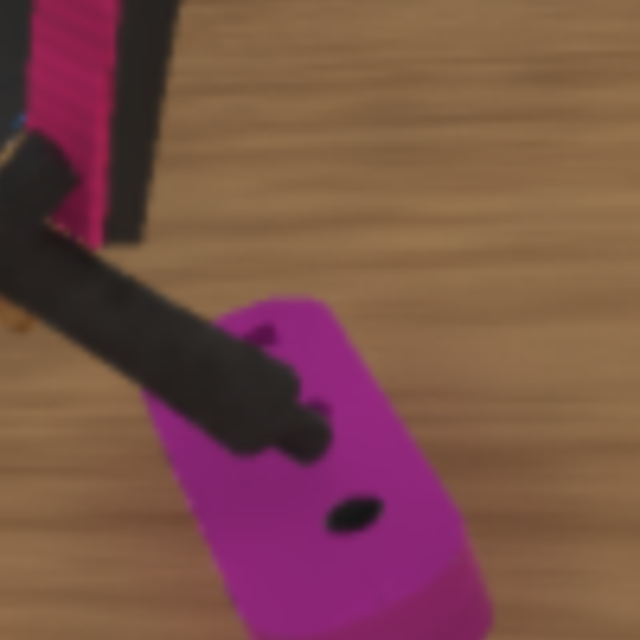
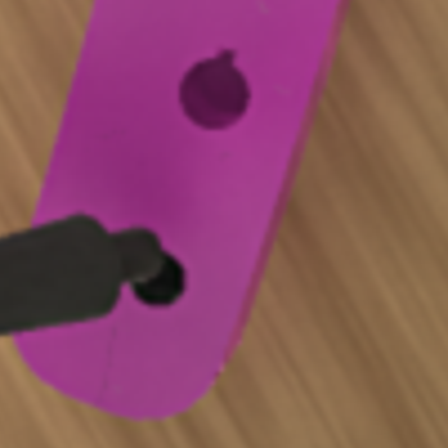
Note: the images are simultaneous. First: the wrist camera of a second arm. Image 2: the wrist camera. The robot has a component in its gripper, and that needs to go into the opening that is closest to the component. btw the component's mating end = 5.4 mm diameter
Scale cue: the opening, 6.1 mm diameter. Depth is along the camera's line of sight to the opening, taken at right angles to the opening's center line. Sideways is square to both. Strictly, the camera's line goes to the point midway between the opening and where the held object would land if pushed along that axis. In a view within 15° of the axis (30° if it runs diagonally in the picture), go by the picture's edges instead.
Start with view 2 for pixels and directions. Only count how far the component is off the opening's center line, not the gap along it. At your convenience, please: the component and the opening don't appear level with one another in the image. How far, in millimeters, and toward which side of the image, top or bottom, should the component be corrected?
Toward the bottom, 4.9 mm

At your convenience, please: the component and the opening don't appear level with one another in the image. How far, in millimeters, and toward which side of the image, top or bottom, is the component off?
Toward the top, 4.9 mm

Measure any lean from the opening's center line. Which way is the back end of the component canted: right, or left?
It's canted left.
